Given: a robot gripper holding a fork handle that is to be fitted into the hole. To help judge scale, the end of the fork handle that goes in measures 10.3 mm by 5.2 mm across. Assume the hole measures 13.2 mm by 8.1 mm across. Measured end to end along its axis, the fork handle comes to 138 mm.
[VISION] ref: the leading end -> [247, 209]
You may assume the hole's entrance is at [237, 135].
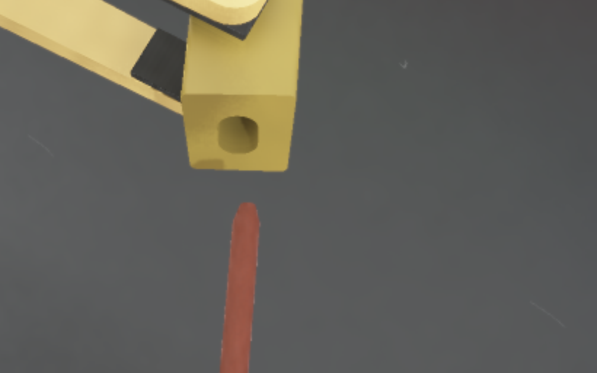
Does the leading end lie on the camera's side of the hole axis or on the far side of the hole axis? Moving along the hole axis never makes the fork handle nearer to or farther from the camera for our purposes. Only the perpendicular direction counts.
Far side
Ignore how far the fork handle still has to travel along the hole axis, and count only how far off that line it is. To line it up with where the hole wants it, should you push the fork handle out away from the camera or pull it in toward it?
Pull in
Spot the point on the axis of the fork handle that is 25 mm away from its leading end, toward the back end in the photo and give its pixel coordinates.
[237, 330]
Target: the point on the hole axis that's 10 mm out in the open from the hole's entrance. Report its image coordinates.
[233, 181]
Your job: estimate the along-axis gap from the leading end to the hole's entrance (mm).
14 mm
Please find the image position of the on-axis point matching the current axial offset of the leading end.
[232, 201]
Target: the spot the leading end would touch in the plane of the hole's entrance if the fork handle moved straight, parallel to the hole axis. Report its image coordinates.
[253, 144]
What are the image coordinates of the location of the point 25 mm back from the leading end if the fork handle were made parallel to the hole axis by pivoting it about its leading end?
[237, 330]
